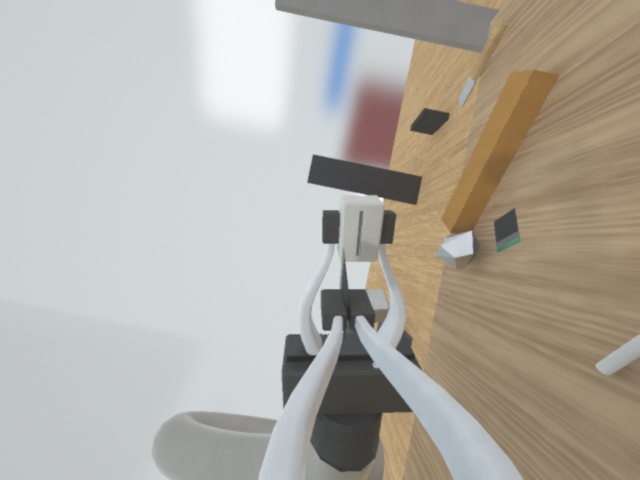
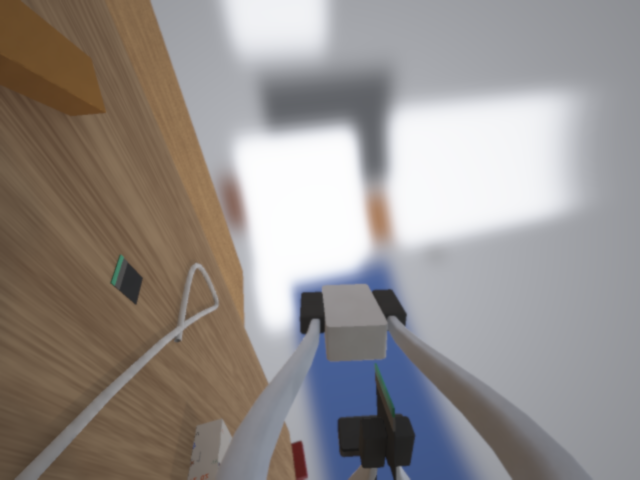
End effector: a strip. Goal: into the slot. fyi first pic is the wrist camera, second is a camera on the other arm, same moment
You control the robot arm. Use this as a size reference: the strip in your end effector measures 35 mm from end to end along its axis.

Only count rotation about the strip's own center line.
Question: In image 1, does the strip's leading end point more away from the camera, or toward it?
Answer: Away
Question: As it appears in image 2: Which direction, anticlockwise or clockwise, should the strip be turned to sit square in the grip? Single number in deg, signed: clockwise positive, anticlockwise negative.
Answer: -0.1
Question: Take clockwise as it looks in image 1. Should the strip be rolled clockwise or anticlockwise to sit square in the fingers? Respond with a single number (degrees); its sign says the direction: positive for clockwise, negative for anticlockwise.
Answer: 0.1
